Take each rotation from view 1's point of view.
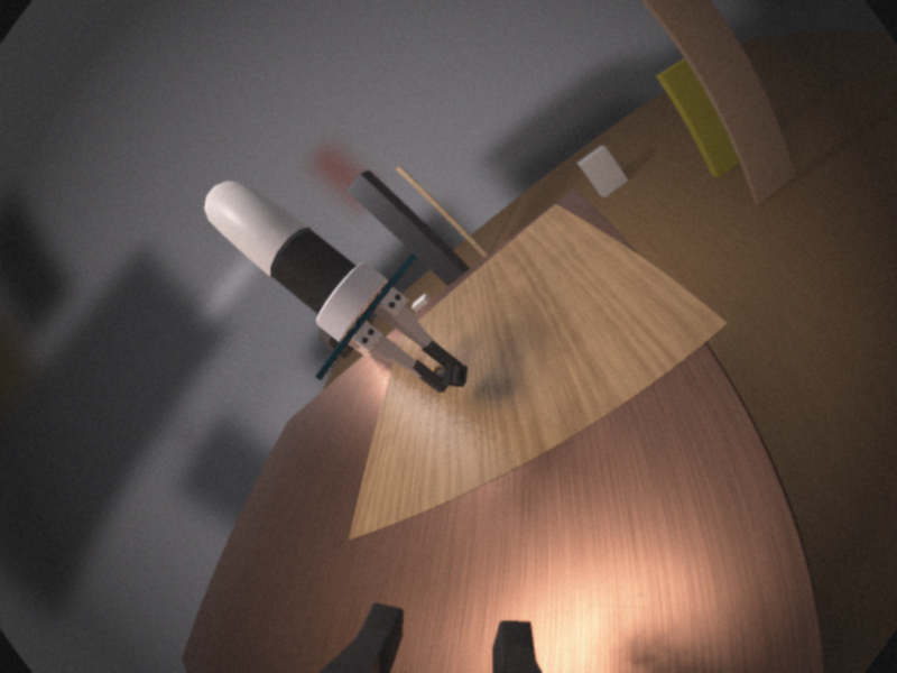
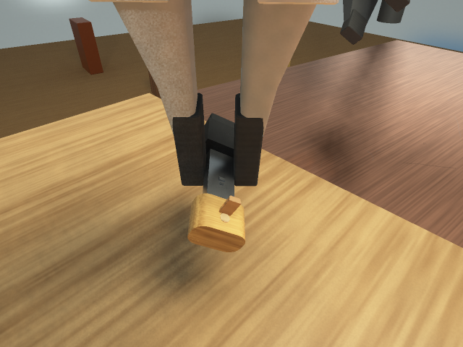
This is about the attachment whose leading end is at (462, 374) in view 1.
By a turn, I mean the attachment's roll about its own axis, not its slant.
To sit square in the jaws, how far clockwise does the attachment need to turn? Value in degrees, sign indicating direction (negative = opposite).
27
